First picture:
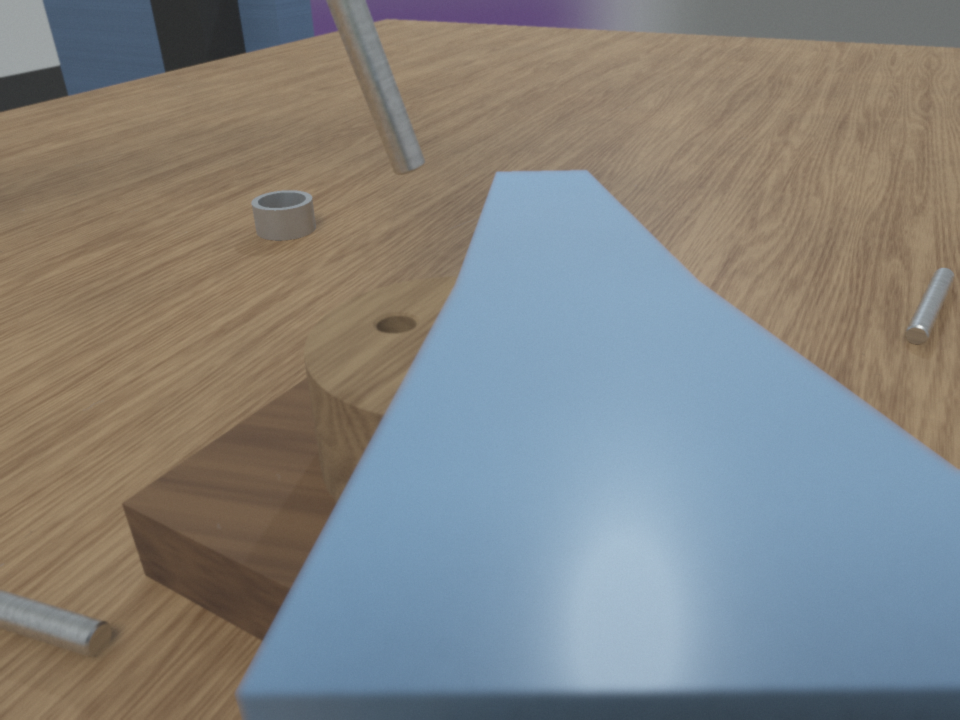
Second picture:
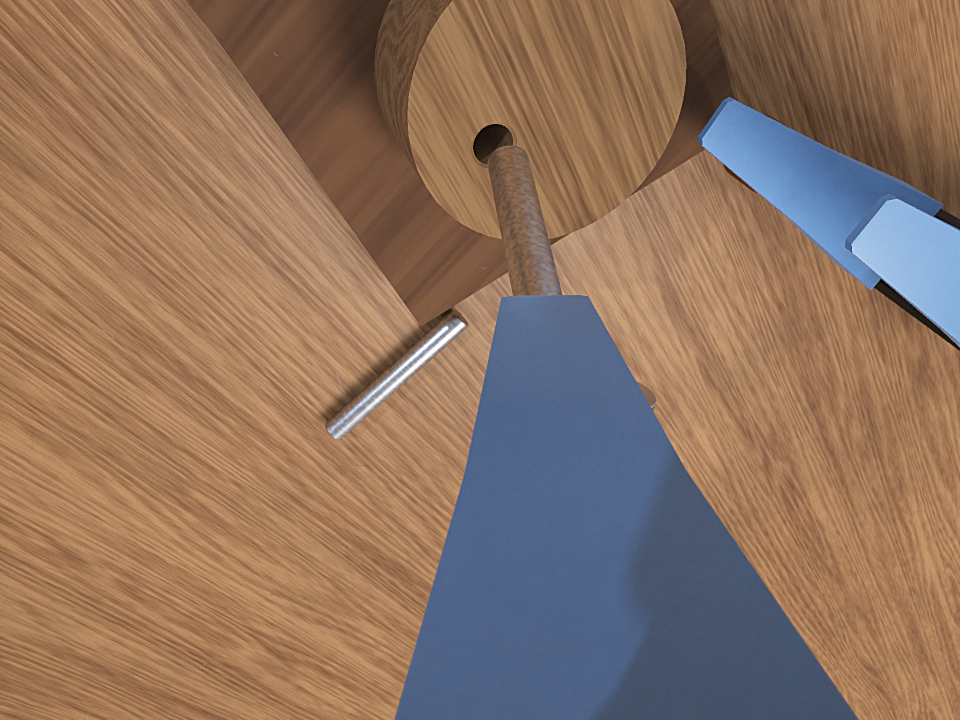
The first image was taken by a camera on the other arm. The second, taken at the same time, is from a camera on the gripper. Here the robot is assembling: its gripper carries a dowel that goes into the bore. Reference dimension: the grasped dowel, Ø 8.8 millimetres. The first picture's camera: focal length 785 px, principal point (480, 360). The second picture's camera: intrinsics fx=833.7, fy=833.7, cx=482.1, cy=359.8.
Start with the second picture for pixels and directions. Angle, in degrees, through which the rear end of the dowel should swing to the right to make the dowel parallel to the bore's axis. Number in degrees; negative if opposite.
+11
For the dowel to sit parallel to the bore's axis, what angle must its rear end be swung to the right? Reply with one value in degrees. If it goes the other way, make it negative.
+11
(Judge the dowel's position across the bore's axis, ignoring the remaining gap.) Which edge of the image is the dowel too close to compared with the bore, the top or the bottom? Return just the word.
top
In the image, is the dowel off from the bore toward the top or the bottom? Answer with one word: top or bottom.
top
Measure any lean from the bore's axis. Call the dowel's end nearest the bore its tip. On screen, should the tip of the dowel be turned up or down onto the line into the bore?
down
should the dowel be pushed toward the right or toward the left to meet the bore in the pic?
toward the right
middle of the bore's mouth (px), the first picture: (396, 322)
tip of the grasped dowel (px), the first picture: (410, 169)
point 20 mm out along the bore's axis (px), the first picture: (390, 253)
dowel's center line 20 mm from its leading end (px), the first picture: (381, 94)
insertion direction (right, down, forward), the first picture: [0.02, 0.86, 0.51]
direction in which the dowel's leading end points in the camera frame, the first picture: [0.32, 0.83, 0.45]
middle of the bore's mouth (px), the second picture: (494, 145)
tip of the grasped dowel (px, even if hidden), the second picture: (507, 160)
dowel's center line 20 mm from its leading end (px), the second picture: (521, 224)
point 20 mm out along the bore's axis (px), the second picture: (522, 177)
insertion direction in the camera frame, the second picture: [-0.32, -0.57, 0.76]
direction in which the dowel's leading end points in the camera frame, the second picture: [-0.12, -0.77, 0.63]
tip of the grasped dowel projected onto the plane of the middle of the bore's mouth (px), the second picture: (455, 101)
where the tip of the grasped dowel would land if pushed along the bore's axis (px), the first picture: (418, 297)
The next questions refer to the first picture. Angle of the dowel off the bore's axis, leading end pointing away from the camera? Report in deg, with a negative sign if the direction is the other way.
-4
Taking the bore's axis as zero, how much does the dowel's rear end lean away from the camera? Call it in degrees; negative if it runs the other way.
+4
